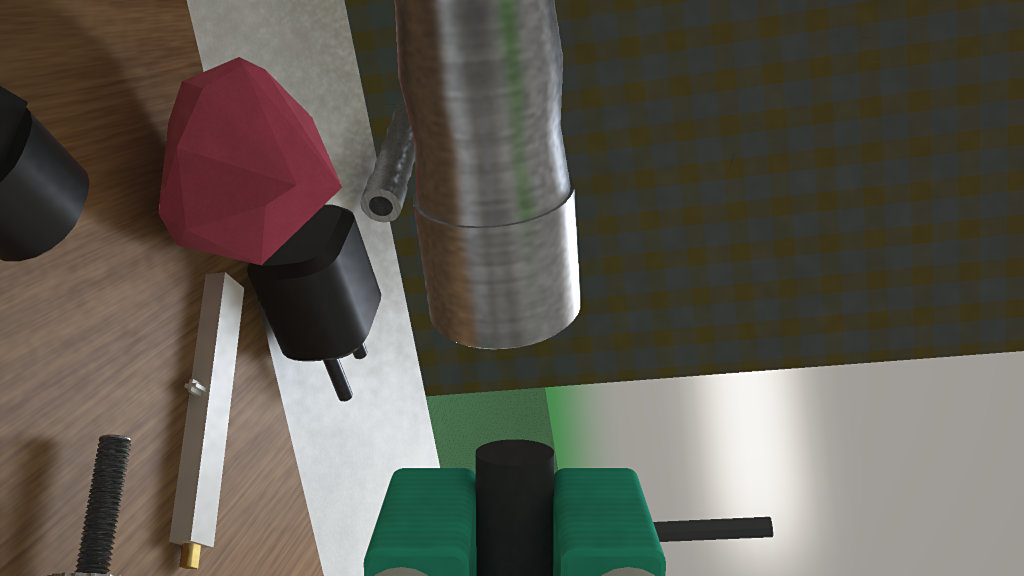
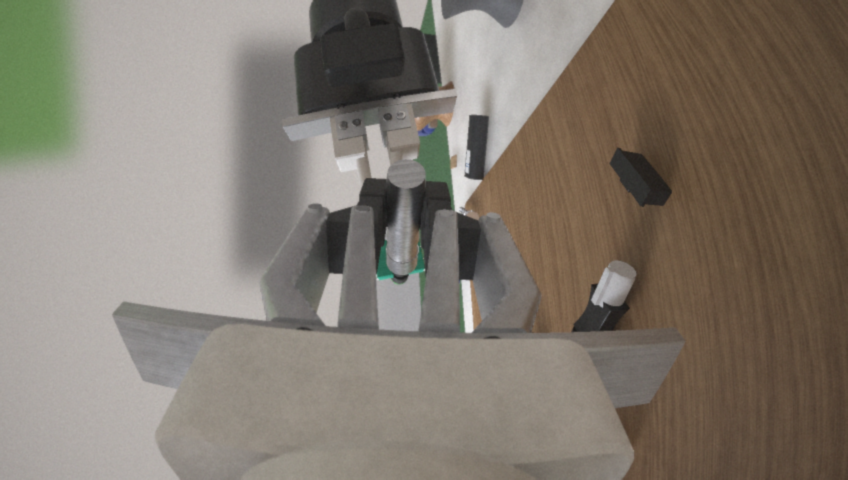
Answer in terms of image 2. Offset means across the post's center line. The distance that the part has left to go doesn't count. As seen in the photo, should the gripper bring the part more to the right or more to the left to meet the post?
It should bring it more to the left.
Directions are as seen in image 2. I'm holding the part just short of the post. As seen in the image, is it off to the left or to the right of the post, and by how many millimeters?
To the right, 0.7 mm
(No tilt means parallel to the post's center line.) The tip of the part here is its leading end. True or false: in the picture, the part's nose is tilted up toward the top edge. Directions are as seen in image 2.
False
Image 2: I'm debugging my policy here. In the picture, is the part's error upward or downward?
Upward
